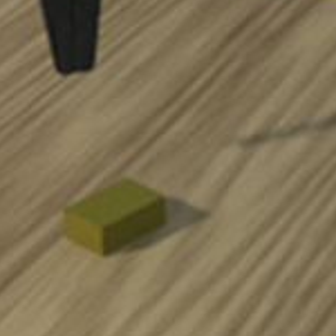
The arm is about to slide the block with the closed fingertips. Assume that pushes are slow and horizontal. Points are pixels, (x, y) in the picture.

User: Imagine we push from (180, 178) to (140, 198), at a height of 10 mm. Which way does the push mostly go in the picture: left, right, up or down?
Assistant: left

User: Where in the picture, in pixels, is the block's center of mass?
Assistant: (115, 216)

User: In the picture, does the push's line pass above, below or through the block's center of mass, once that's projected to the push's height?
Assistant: Through it

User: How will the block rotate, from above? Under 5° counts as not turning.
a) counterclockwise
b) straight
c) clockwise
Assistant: b
